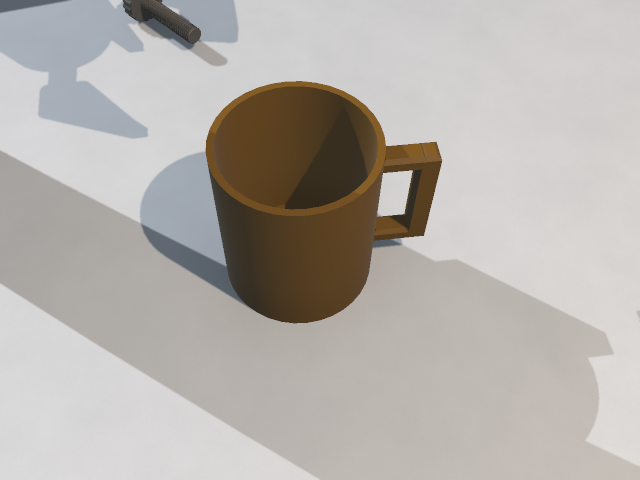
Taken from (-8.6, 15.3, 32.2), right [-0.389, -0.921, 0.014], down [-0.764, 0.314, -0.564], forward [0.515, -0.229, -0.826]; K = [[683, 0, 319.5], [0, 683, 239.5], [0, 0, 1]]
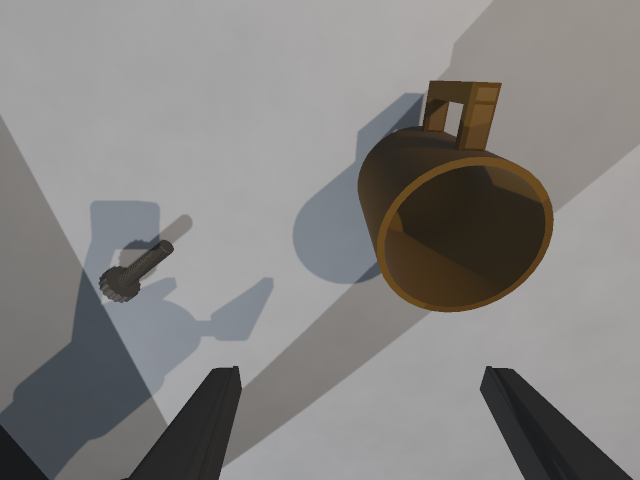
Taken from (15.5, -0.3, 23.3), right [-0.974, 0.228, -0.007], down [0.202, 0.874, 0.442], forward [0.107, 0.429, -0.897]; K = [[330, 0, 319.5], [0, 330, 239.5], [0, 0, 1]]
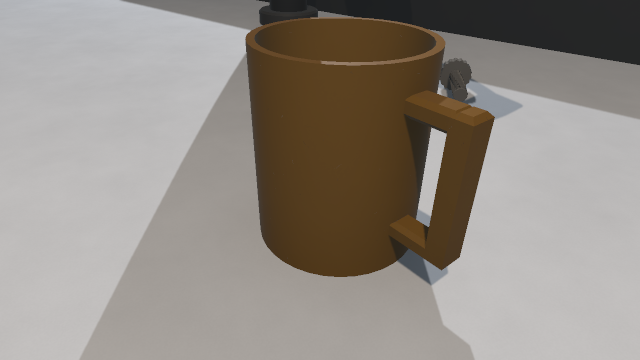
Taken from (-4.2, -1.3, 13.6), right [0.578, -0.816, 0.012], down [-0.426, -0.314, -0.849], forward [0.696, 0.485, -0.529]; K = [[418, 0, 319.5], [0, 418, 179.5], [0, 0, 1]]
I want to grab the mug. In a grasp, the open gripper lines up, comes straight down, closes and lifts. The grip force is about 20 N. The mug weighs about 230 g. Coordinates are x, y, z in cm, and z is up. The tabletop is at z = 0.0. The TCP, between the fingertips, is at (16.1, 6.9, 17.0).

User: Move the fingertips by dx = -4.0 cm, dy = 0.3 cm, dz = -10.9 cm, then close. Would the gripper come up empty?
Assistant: No.
